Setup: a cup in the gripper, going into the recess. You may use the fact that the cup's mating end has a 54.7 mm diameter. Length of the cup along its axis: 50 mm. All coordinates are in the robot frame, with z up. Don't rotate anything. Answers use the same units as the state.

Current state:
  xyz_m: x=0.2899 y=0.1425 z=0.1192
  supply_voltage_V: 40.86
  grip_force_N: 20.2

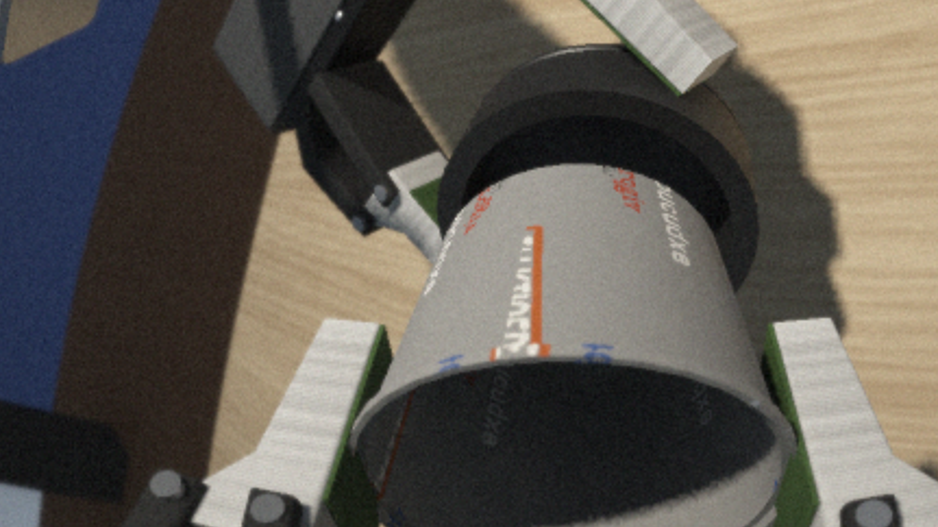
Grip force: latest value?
20.2 N
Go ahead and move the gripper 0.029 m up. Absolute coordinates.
x=0.2899 y=0.1425 z=0.1482
